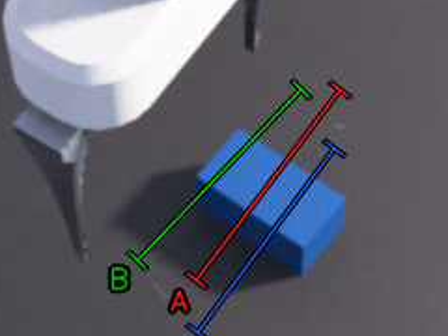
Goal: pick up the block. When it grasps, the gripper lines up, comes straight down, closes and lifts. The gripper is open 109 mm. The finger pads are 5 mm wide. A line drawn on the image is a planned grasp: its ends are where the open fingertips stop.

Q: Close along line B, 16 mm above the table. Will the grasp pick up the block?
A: Yes.
